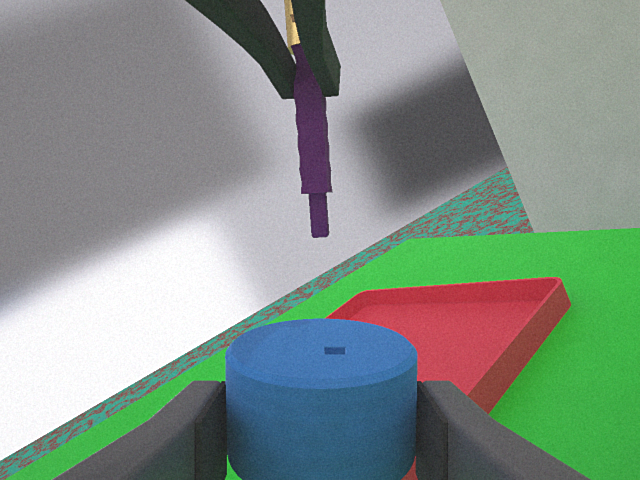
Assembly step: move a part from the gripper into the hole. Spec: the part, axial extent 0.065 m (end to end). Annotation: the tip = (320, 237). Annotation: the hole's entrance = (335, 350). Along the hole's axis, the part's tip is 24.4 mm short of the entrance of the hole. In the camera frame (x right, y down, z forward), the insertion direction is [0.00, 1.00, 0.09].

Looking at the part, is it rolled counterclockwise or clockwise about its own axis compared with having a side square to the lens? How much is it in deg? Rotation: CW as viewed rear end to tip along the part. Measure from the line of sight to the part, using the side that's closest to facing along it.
Hard to tell from this view: probably between 19° clockwise and 11° counterclockwise. A closer look or another angle would help.
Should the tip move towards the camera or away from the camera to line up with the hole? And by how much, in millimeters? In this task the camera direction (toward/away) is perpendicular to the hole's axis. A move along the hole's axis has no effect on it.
20.1 mm towards
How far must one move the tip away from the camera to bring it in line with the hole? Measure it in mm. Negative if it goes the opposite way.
-20.1
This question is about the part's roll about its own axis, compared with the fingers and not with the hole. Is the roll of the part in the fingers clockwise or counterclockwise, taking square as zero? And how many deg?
Hard to tell from this view: somewhere between 12° clockwise and 18° counterclockwise. I'd look again from closer, or from another side.
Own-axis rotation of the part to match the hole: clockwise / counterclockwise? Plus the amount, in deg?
Can't tell exactly from this view: probably between 3° counterclockwise and 33° counterclockwise. A closer look or another angle would help.
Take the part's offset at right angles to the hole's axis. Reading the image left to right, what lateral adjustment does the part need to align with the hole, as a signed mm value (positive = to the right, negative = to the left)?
+3.7 mm
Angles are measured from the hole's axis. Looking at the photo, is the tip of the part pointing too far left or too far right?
It's pointing too far right.
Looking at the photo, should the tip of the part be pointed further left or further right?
It should be pointed further left.
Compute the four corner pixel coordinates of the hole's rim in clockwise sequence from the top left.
(324, 346), (345, 346), (346, 354), (324, 354)
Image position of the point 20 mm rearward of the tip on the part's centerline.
(315, 162)
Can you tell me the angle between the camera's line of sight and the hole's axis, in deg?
71
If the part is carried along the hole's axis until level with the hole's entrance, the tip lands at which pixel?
(320, 325)
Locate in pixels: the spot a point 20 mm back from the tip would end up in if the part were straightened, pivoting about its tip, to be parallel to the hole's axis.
(320, 162)
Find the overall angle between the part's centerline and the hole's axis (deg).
4
